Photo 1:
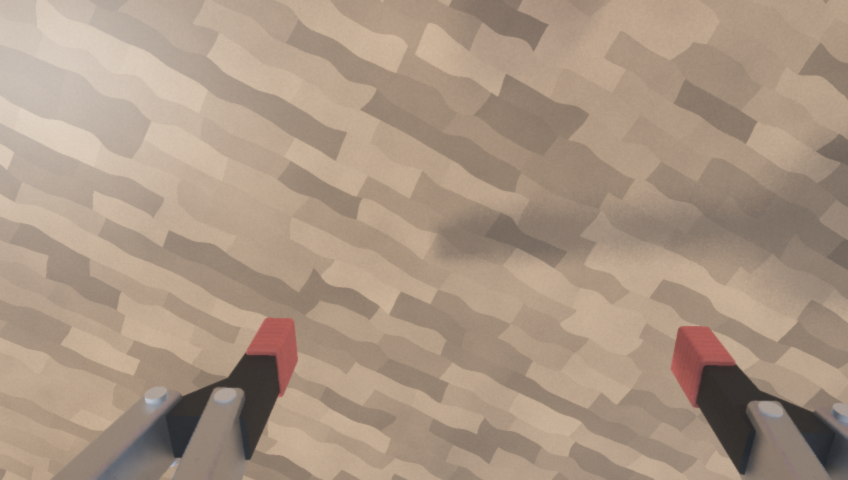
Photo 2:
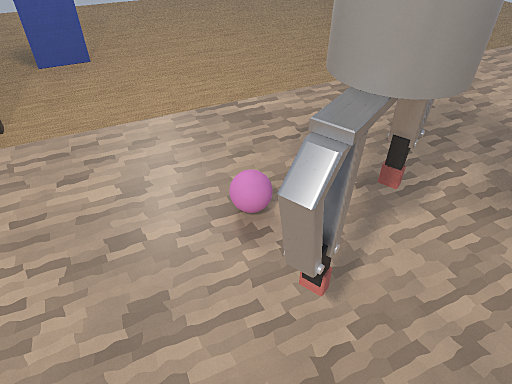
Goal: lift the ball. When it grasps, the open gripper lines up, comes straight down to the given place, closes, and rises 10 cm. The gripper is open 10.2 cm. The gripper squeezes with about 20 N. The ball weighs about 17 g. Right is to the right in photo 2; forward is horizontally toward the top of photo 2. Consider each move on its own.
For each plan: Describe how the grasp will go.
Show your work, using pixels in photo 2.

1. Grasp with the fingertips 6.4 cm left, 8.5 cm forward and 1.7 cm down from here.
Open fingertips: (214, 201) and (287, 142)
Their height above the table: 4.4 cm
Way in: clear.
Between the pads: nothing. They close 0.6 cm short of it.
Answer: The fingers miss it, and close on air.

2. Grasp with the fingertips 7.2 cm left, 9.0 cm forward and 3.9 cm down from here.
Open fingertips: (207, 218) and (278, 159)
Their height above the table: 2.2 cm
Way in: clear.
The fingers overlap it by 1.6 cm from their tips.
Width at the pads: 3.6 cm
Once gripped, the pads press on it about 10° from head-on.
Weight: about 17 g
Center of mass: (251, 191), 0.5 cm horizontally from the middle of where it's gripped
The pads can hold that.
Answer: It's held firmly, and lifts cleanly.
